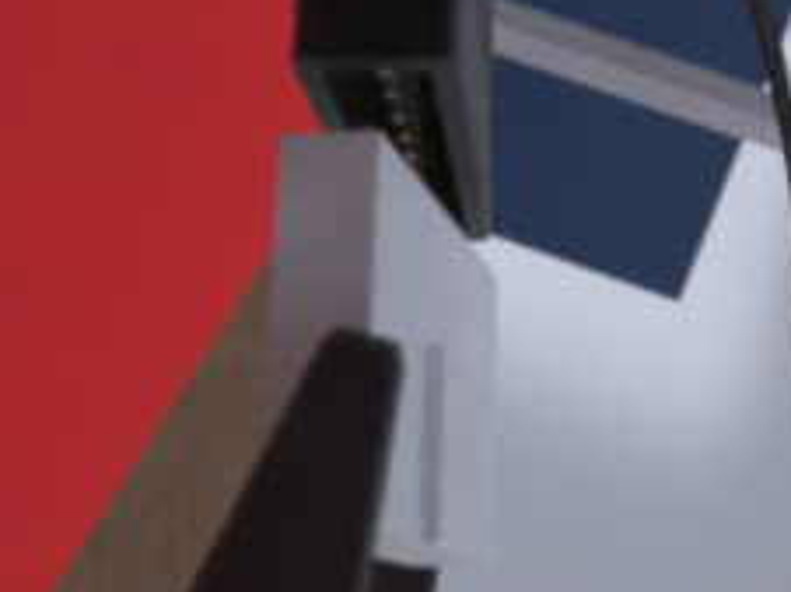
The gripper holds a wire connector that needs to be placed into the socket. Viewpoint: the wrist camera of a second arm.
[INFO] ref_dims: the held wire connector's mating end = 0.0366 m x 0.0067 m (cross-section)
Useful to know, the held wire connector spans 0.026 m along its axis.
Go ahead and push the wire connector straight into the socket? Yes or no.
No. Roll the wire connector 9 degrees clockwise, as seen from its back end. Then guide it straight in.
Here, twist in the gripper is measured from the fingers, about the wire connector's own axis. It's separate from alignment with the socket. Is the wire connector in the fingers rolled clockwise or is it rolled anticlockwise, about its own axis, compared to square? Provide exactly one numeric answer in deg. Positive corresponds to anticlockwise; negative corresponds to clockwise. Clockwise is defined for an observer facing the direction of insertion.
9
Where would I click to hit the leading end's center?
(406, 214)
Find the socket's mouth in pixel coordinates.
(407, 166)
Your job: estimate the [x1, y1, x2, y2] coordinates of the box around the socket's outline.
[321, 70, 468, 235]
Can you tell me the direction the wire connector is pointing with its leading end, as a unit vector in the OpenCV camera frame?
[0.01, -0.97, 0.24]
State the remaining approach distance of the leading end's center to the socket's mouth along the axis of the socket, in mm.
3.9 mm
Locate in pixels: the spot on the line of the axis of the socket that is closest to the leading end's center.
(405, 214)
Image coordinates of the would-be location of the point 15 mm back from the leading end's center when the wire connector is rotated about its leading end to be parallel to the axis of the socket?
(399, 407)
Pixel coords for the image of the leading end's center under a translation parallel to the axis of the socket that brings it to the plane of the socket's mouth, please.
(408, 167)
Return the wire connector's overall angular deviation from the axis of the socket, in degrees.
0 degrees
